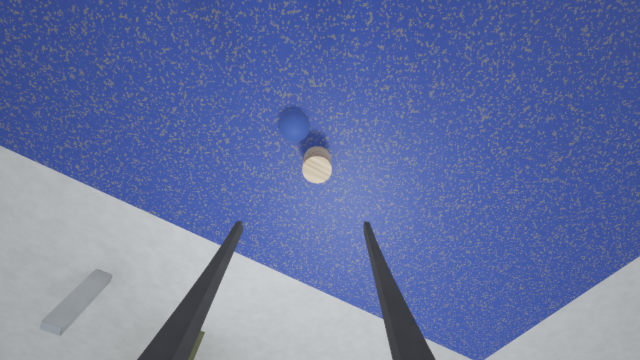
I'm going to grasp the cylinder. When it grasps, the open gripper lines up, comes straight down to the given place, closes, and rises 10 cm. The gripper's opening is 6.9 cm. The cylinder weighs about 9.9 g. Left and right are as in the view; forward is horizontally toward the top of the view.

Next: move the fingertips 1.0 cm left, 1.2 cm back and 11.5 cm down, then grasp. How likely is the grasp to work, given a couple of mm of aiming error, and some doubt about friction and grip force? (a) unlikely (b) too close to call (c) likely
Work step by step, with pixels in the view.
Open fingertips: (265, 166) and (335, 166)
Their height above the table: 1.3 cm
Way in: clear.
The fingers overlap it by 1.5 cm from their tips.
Width at the pads: 2.6 cm
Once gripped, the pads press on it head-on.
Weight: about 9.9 g
Center of mass: (317, 164), 0.3 cm horizontally from the middle of where it's gripped
The pads can hold that.
Answer: c
